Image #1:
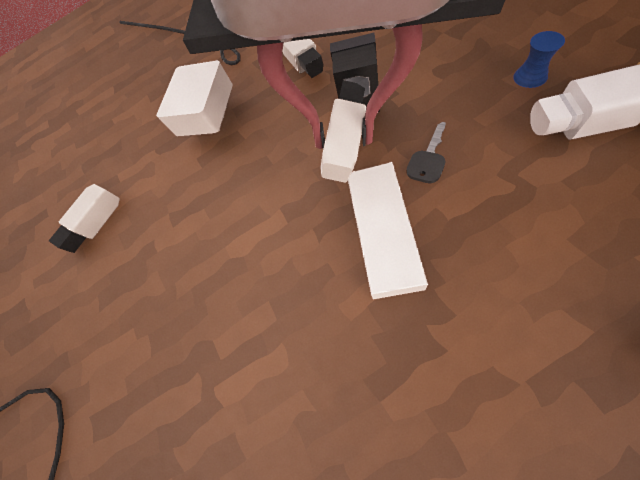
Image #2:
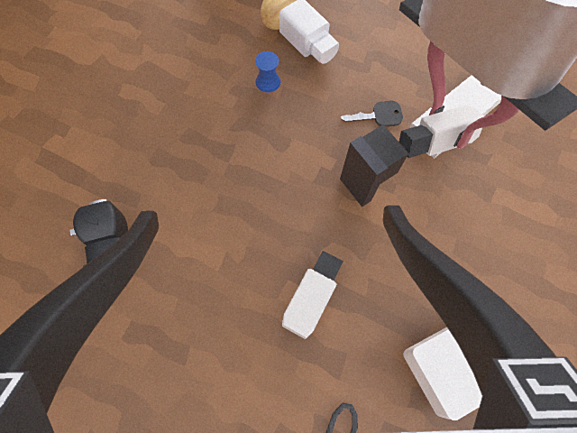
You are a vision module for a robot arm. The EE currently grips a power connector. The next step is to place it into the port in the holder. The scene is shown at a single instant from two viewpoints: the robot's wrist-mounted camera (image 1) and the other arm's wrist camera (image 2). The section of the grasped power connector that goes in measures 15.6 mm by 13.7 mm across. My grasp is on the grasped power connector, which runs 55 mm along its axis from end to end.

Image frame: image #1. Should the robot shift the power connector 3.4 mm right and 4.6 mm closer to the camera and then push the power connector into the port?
No. That move goes the wrong way. Tilt the power connector's back end 13 degrees right and 5 degrees closer to the camera, pivoting on its tip. Turn it 18 degrees counterclockwise, as seen from its back end. Shift the power connector 3.4 mm right and 4.6 mm farther from the camera. Then slide it straight in.
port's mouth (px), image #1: (357, 88)
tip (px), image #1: (352, 92)
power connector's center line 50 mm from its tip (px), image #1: (337, 164)
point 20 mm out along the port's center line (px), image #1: (359, 112)
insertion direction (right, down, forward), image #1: [-0.02, -0.92, 0.40]
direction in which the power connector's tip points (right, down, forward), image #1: [0.19, -0.94, 0.28]
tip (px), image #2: (404, 143)
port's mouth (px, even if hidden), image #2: (390, 149)
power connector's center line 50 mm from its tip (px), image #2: (468, 123)
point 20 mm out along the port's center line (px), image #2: (413, 134)
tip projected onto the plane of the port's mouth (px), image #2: (395, 149)
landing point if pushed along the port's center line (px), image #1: (351, 83)
